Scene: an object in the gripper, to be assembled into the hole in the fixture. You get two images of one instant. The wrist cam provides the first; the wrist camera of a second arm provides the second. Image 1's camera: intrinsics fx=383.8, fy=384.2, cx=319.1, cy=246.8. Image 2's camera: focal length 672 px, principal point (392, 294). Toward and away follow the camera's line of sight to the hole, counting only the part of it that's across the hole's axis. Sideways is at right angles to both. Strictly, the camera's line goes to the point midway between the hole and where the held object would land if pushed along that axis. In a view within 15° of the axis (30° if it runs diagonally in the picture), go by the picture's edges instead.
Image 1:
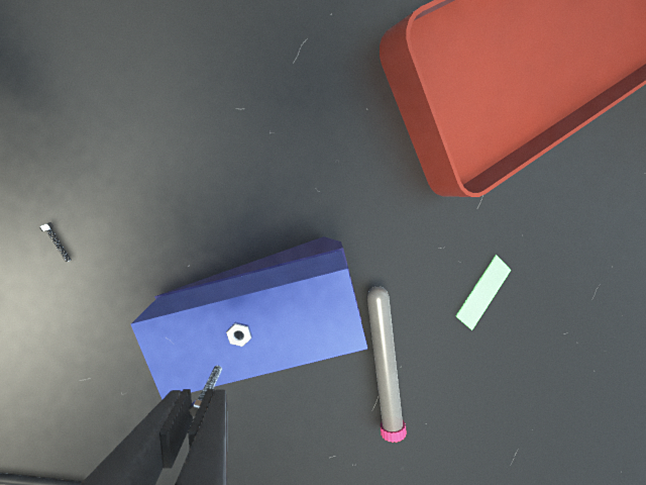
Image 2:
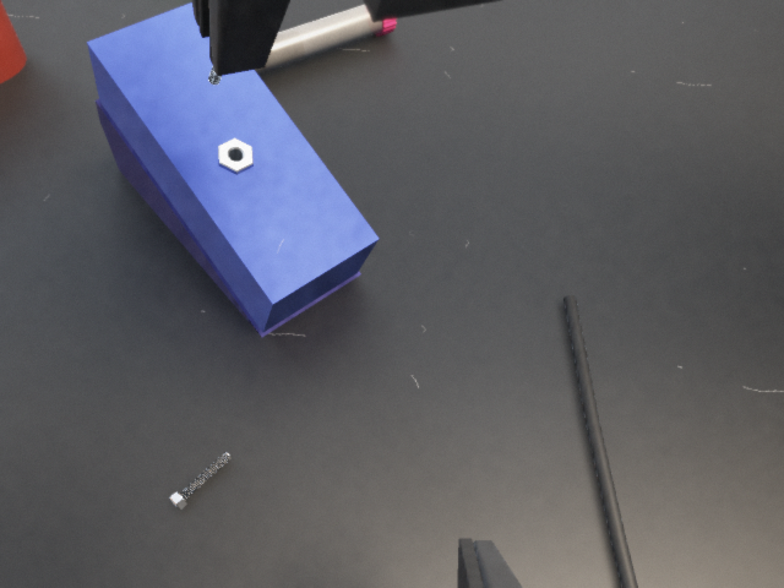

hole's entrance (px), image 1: (238, 335)
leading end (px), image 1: (218, 368)
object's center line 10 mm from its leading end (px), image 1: (208, 388)
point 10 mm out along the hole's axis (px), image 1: (234, 346)
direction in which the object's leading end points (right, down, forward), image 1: [0.08, -0.38, 0.92]
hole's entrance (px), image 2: (236, 154)
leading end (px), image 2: (213, 80)
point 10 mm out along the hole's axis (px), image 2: (237, 137)
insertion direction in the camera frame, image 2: [-0.27, 0.32, 0.91]
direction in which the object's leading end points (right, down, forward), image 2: [-0.43, 0.25, 0.87]
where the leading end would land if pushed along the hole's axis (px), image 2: (210, 159)
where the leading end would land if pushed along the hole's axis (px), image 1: (238, 319)
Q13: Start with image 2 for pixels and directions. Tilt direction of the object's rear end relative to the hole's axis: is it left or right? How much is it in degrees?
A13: Unclear from this view: probably between 6° right and 41° right. A closer look or another angle would help.
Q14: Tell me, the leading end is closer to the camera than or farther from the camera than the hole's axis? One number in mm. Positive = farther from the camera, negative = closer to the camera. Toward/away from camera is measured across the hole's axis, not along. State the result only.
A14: -2.9
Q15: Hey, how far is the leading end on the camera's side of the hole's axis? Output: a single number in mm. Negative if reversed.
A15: 2.9
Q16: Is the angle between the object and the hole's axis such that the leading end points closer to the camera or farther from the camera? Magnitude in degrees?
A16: Can't tell exactly from this view: somewhere between 26° closer and 15° farther. I'd look again from closer, or from another side.
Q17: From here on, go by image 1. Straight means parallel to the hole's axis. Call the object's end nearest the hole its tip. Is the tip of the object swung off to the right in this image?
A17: Yes.
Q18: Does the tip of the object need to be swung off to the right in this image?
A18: No.
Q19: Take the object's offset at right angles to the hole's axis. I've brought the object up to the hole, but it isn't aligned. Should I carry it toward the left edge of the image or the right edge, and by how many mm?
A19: The right edge, 2.9 mm
